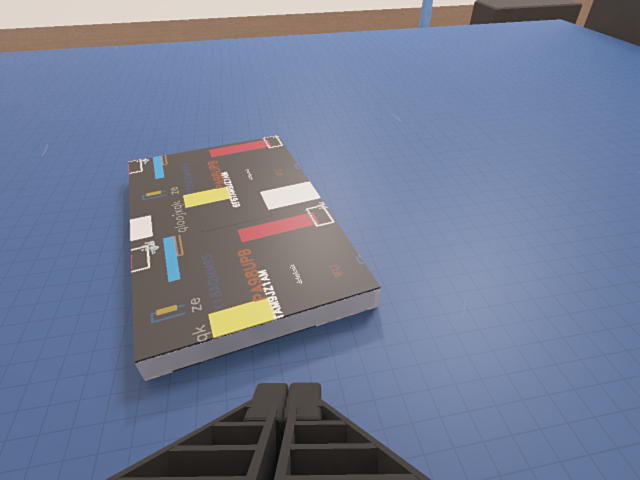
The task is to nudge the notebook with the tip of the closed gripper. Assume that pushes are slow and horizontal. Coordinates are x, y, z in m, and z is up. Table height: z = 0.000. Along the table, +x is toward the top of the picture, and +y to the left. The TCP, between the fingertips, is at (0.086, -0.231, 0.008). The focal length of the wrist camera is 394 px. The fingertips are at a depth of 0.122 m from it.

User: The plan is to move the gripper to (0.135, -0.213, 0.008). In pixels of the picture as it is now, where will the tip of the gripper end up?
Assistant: (253, 292)

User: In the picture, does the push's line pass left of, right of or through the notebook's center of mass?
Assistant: Through it

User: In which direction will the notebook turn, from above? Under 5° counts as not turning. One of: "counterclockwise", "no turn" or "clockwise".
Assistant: no turn
